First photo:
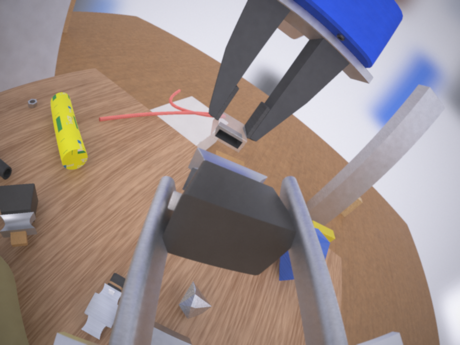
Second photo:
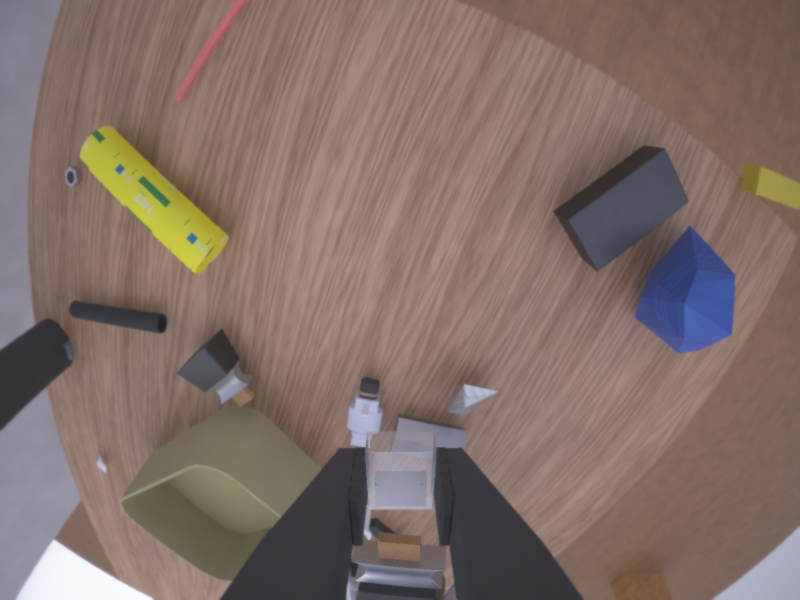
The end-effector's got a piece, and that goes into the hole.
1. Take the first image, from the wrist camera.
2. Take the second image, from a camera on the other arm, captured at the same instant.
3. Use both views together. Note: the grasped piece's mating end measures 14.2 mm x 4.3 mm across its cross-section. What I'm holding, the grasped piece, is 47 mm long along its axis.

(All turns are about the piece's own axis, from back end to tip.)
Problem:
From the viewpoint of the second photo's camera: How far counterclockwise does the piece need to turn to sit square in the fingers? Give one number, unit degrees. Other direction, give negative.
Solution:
-26
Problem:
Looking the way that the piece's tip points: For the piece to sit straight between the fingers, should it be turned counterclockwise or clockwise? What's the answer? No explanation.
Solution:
counterclockwise
